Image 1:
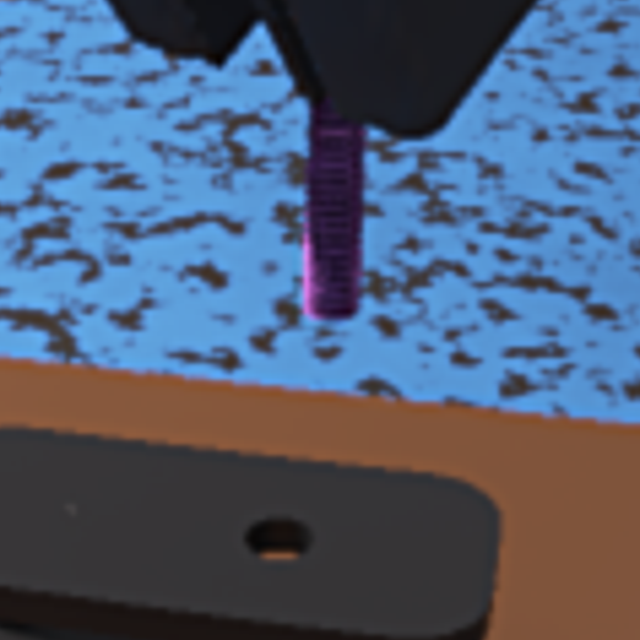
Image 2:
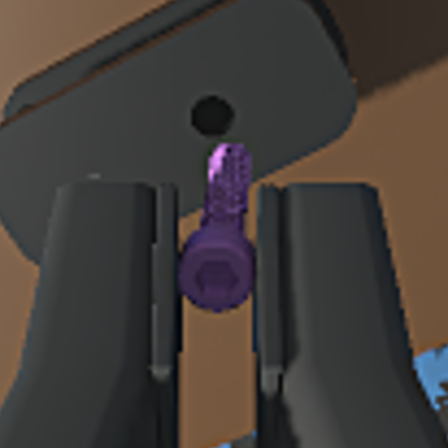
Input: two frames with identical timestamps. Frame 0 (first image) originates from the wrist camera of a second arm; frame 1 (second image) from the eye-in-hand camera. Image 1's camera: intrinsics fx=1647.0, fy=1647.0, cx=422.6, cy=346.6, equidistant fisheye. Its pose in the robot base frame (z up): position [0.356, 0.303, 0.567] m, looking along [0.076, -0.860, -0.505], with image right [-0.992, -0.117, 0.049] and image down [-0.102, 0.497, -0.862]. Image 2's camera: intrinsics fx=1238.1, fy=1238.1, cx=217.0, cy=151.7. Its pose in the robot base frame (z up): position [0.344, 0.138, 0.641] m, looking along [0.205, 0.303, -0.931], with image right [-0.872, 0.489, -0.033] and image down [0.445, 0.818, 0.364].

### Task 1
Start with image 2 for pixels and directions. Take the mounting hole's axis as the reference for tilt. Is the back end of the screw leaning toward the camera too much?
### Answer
Yes

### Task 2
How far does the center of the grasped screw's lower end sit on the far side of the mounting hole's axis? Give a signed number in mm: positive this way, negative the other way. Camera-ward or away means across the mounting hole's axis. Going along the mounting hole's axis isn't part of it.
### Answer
-3.1

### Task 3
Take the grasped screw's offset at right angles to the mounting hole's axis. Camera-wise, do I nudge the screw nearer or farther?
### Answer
farther

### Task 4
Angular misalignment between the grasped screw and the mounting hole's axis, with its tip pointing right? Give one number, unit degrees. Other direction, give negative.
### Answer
1
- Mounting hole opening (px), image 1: (279, 538)
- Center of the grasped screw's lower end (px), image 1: (331, 310)
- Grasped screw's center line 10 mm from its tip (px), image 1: (334, 199)
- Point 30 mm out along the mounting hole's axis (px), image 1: (280, 241)
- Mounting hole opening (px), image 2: (212, 117)
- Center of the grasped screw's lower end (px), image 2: (231, 160)
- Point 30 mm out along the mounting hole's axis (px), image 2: (203, 202)
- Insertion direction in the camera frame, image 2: [0.03, -0.36, 0.93]
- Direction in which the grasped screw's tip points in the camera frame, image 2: [0.06, -0.33, 0.94]
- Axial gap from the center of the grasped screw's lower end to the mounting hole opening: 23.6 mm
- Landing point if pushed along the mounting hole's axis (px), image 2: (235, 98)
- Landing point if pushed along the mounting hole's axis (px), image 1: (326, 537)

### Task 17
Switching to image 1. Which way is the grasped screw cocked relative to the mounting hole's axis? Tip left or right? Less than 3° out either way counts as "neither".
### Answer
neither

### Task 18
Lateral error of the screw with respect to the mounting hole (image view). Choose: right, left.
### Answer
Right

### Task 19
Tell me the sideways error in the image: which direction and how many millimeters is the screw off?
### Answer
Right, 4.3 mm
